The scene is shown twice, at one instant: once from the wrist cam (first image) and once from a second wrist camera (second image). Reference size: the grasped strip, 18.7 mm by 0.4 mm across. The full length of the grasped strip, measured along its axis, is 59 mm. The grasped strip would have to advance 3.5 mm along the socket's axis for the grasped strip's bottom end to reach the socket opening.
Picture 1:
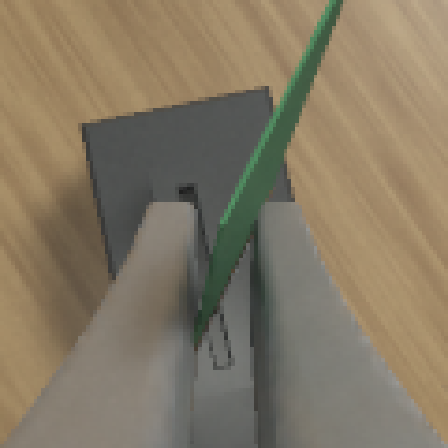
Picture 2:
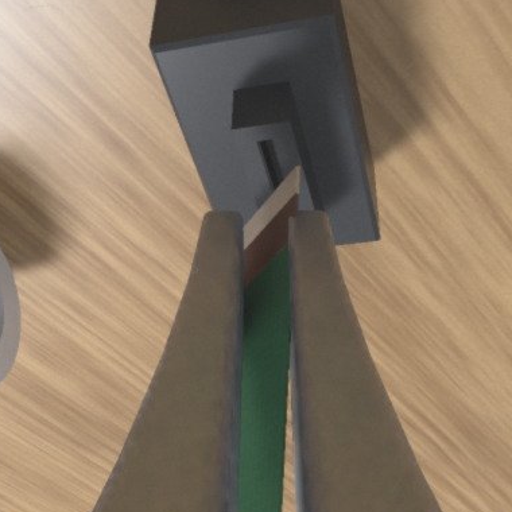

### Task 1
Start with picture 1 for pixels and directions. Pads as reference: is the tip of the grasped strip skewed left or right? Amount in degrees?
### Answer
left, 4°
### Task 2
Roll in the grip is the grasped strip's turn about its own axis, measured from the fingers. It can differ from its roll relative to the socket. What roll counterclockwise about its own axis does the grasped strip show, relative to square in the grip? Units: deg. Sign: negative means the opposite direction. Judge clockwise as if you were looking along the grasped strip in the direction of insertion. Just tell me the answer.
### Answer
-25
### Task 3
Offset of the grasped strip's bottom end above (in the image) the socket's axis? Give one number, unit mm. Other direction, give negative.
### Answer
-1.9
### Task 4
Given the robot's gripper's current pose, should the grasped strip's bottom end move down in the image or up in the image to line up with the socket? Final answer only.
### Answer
up
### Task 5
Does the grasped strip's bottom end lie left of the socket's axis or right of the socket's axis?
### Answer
right
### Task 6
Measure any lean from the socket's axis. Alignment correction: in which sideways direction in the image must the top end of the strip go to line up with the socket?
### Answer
Left
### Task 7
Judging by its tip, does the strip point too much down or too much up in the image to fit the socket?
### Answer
down
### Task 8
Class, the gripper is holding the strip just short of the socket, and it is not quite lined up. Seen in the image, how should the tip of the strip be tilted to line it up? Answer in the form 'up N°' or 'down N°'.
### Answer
up 7°
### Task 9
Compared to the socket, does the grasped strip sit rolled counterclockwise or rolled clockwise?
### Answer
clockwise
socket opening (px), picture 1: [204, 275]
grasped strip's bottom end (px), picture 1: [224, 290]
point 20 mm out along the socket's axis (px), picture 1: [204, 255]
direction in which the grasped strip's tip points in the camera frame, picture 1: [-0.06, 0.25, 0.97]
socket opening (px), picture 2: [281, 194]
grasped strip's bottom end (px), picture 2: [265, 204]
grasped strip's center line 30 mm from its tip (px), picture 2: [247, 434]
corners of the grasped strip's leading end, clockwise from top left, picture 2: [295, 166], [298, 168], [237, 238], [234, 237]
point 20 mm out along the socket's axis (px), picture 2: [281, 323]
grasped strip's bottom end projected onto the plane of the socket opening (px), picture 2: [265, 184]
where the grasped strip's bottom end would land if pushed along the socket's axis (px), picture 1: [223, 293]
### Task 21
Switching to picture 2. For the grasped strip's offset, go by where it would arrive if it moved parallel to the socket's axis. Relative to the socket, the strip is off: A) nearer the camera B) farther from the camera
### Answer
A
